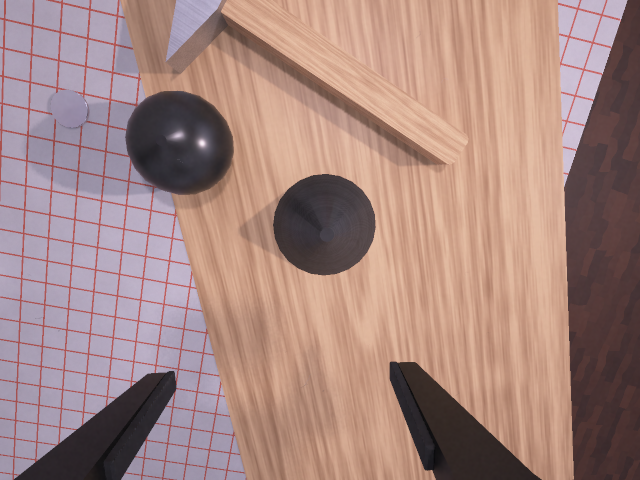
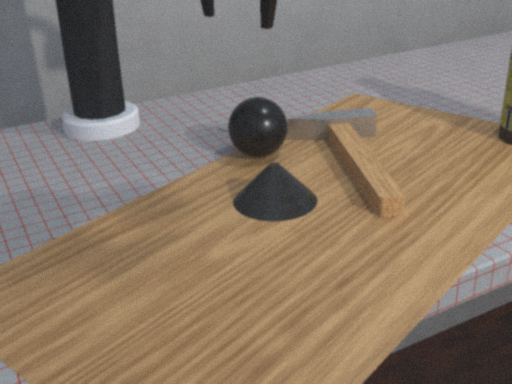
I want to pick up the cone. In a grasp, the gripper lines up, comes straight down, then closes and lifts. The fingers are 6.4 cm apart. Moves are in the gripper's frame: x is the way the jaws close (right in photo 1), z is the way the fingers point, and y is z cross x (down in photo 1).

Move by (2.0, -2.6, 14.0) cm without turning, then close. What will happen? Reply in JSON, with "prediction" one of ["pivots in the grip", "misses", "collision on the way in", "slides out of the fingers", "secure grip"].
{"prediction": "slides out of the fingers"}

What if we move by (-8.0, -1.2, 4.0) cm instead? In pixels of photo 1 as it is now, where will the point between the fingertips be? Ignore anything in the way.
(89, 298)

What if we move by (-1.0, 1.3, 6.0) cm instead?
(272, 328)

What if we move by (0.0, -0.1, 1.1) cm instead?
(285, 352)

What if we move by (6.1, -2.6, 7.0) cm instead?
(416, 239)

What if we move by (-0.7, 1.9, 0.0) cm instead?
(262, 429)

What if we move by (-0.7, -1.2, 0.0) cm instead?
(256, 339)

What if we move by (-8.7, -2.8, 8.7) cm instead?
(127, 237)
